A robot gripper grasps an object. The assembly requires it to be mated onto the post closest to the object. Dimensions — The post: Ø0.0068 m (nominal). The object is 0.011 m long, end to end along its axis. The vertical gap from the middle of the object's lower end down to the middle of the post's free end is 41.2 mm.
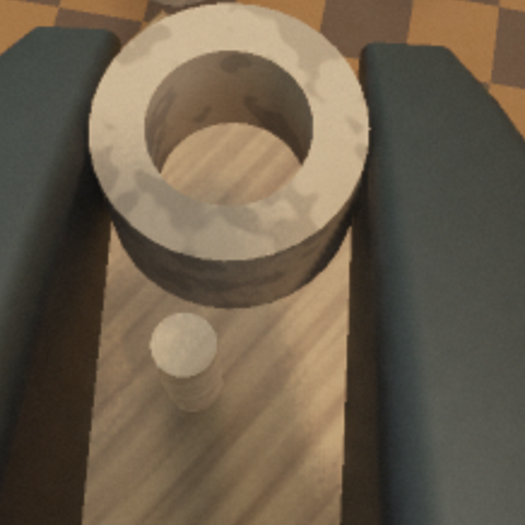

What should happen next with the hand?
Move the object 6 mm to the left and 1 mm toward the bottom of the picture. Then slide it straight on.
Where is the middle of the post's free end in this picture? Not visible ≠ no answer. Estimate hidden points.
[183, 344]
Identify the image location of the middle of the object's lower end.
[231, 191]
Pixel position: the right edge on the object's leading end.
[354, 190]
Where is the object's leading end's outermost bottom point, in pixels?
[231, 309]
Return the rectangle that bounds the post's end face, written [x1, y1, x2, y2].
[150, 312, 217, 376]
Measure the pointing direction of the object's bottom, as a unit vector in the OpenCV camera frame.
[0.01, 0.43, 0.90]
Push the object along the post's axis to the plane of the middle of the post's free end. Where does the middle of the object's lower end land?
[239, 330]
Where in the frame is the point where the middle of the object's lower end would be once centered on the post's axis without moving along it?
[151, 210]
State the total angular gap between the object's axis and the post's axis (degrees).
0.0°
